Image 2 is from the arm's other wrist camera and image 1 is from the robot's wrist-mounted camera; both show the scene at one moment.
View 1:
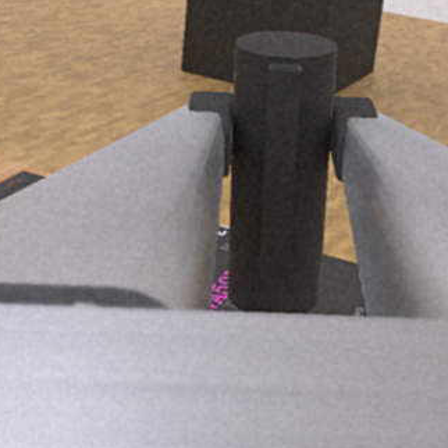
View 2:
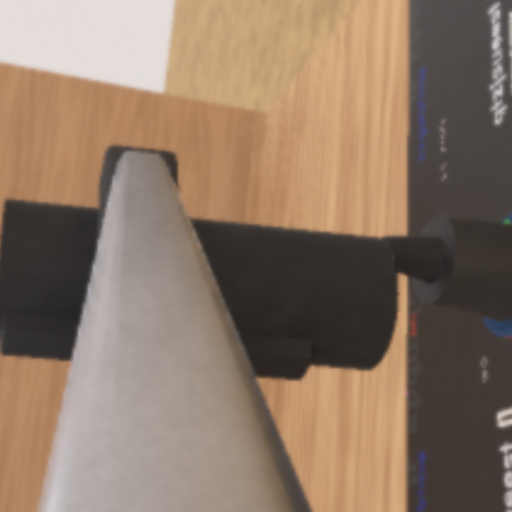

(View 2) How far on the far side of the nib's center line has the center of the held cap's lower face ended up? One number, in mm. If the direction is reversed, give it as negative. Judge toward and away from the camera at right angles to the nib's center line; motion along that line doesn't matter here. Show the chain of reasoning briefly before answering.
View 2: leading end at [373, 303], nib at [381, 250]
View 1: leading end at [273, 293], nib at [272, 280]
Let g be the gap along the axis, d the offset away from view 2's camera, and s the offset downward in view 2
s ≈ 6.9 mm
In view 2 it looks -0.1 mm out along the axis: 0.92 g + 0.39 d - 0.01 s = -0.1
In view 1 it looks 0.4 mm across the axis (right is positive): -0.78 d - 0.62 s = 0.4
Solving: g = 2.5 mm, d = -6.0 mm
Final answer: -6.0
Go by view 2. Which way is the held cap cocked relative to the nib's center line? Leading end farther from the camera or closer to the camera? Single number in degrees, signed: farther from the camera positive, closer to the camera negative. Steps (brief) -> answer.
Leading end at [373, 303]
30 mm back along its center line: [137, 281]
If it were straight, that would be at [140, 265]
The difference has a component of 1.1 px farther from the camera
At about 1.36 px/mm, that's 1.1 / 1.36 = 0.8 mm
Its back end leans asin(0.8 / 30) = 2° that way, so its leading end points closer to the camera
Final answer: -2
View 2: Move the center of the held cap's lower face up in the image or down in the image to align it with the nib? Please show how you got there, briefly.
Leading end at [373, 303], nib at [381, 250]
Gap along the axis ≈ 2.5 mm
Pushed straight on, it lands at [391, 307]
Its miss has a component of 53.6 px down in the image
Scale that way ≈ 7.74 px/mm
Offset = 53.6 / 7.74 = 6.9 mm
Final answer: Up
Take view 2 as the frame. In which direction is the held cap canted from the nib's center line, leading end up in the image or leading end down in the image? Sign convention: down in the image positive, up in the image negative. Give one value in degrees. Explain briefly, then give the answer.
Leading end at [373, 303]
30 mm back along its center line: [137, 281]
If it were straight, that would be at [140, 265]
The difference has a component of 16.8 px down in the image
At about 8.2 px/mm, that's 16.8 / 8.2 = 2.0 mm
Its back end leans asin(2.0 / 30) = 4° that way, so its leading end points up in the image
Final answer: -4
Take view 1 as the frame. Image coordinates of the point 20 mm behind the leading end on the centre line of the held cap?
[278, 193]
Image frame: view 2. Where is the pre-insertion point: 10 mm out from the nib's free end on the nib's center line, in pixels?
[310, 238]
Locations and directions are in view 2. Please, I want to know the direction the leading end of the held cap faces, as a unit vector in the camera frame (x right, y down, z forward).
[0.99, 0.10, 0.11]
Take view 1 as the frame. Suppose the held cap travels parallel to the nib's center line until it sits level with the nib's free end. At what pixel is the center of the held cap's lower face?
[271, 306]
